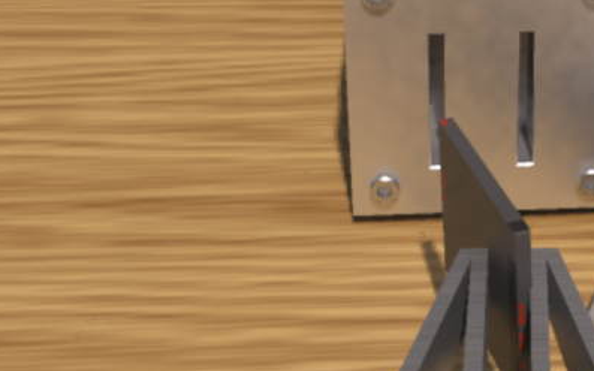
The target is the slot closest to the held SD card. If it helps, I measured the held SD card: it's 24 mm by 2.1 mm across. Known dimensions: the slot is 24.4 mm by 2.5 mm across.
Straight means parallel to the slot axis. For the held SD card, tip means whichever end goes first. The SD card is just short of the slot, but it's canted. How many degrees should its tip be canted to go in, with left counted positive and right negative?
-15.4°
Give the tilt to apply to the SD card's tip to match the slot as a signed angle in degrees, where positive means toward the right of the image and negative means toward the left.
+15.4°
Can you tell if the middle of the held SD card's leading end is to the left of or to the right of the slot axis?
Right
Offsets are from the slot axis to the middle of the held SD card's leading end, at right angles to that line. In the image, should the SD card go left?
Yes
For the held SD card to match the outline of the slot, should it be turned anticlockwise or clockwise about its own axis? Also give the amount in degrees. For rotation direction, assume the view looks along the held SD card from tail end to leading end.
Clockwise, 1.2 degrees
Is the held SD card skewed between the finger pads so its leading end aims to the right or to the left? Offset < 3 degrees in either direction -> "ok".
Left
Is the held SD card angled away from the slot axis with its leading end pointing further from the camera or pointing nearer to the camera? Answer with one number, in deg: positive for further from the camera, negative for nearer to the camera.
3.4
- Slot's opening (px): (437, 102)
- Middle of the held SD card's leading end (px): (448, 194)
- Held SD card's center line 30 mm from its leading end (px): (519, 311)
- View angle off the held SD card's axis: 32.8 degrees
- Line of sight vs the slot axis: 28.3 degrees
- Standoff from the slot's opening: 27.5 mm
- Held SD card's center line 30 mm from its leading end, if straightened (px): (452, 332)
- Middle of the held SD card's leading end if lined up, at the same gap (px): (439, 194)
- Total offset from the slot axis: 1.3 mm
